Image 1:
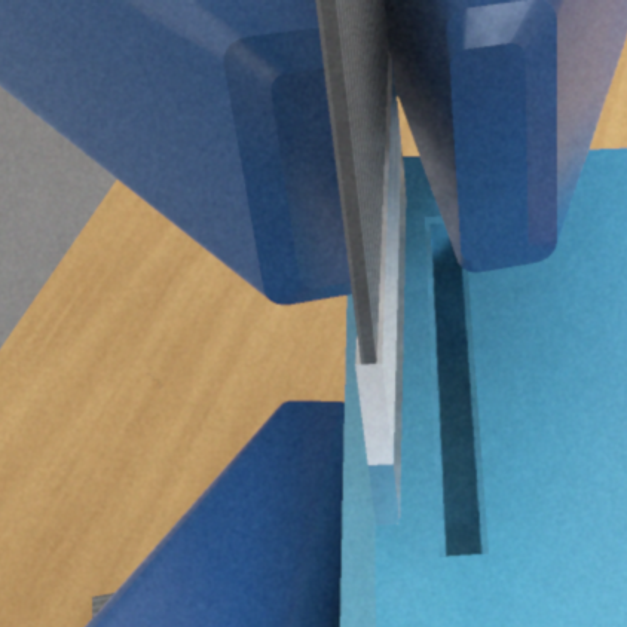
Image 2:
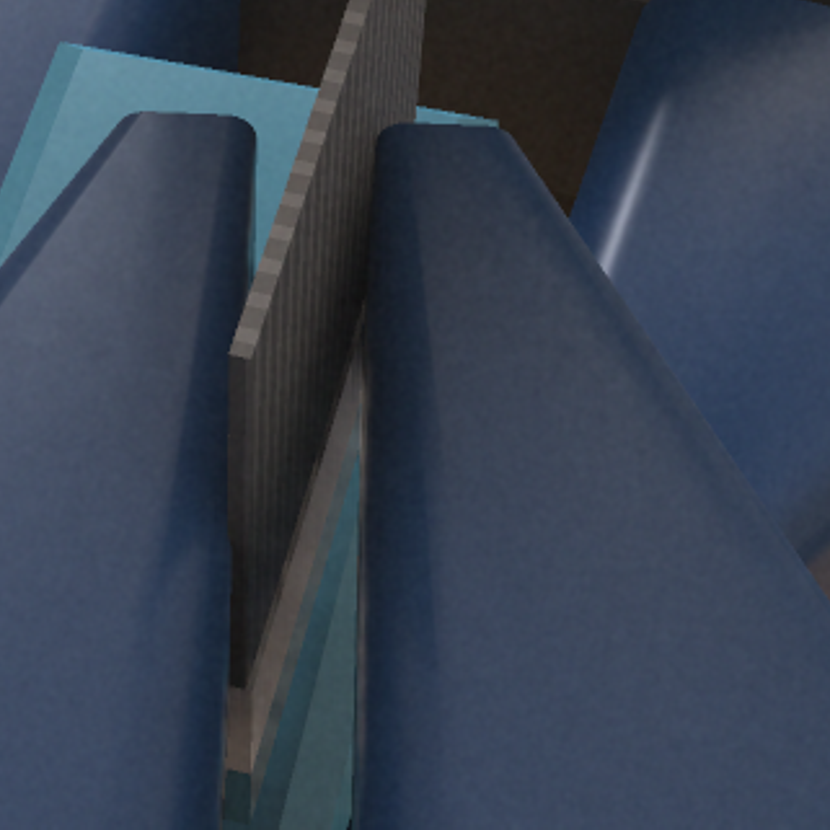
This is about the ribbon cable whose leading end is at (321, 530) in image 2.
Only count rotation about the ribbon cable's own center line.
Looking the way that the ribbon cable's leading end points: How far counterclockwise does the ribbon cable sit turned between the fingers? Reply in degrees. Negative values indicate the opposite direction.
-12
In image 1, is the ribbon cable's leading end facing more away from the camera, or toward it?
Away
